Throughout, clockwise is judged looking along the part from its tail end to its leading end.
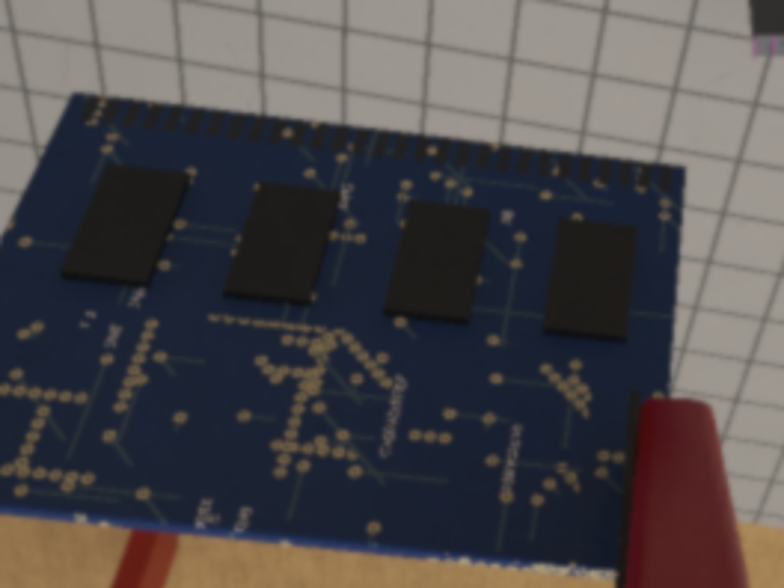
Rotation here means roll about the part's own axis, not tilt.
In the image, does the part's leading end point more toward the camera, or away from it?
Away
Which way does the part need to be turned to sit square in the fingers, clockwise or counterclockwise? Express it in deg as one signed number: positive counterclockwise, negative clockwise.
7
